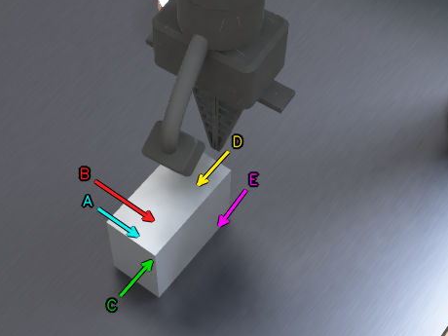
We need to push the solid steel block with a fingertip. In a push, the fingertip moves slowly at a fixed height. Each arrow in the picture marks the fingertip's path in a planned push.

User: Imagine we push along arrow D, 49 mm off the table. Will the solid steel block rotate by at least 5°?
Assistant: No.
